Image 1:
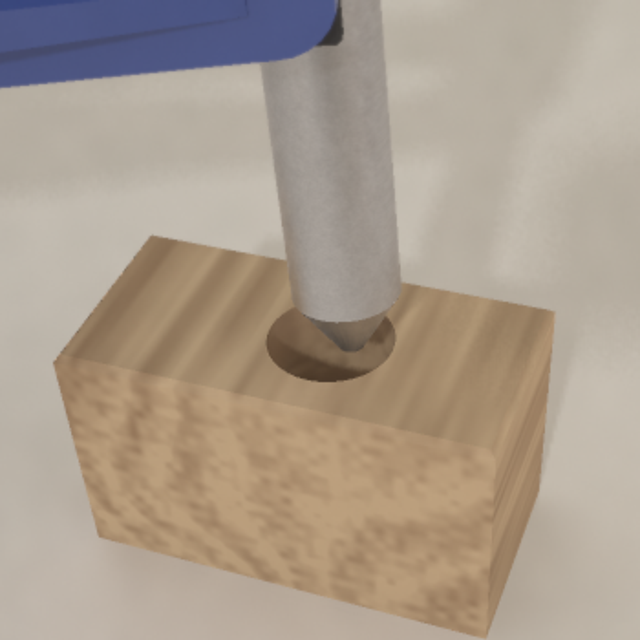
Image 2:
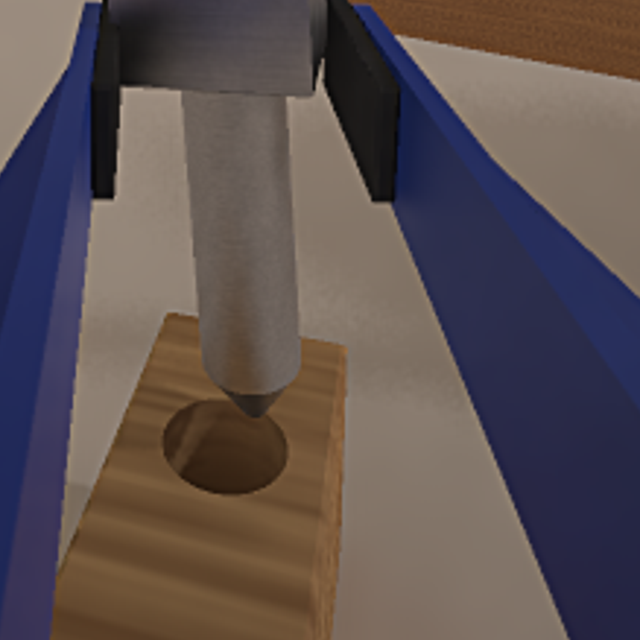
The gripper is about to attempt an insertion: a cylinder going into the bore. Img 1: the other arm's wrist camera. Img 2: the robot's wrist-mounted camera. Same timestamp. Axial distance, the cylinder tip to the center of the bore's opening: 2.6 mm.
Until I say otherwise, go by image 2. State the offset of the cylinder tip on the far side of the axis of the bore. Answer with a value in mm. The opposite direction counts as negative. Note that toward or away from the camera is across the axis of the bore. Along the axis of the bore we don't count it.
3.5
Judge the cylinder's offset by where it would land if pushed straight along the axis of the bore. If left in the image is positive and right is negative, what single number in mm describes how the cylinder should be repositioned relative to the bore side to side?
+3.8 mm
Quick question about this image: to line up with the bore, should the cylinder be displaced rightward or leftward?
It should be displaced leftward.
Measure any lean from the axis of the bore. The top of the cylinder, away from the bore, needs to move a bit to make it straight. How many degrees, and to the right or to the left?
4° to the right
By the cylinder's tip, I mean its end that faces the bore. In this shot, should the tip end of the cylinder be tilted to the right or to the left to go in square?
It should be tilted to the left.
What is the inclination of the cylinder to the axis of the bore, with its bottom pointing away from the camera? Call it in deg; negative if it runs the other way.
4
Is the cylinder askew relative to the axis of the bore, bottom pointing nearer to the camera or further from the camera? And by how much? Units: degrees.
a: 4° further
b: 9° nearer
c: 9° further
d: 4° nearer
a
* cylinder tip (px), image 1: (352, 344)
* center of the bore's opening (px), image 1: (330, 338)
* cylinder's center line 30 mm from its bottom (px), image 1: (328, 118)
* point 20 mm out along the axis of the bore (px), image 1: (322, 206)
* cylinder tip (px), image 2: (254, 408)
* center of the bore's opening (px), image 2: (224, 443)
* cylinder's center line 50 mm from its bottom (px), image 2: (231, 58)
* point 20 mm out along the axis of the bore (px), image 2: (227, 302)
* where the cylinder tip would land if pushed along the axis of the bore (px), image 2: (254, 426)
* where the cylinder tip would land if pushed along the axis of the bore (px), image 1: (352, 360)
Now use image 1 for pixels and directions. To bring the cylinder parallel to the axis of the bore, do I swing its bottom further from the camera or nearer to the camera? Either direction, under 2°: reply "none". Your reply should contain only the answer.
further
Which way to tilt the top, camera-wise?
Toward the camera.
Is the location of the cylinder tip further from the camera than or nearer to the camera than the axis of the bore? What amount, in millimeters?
nearer, 4.5 mm
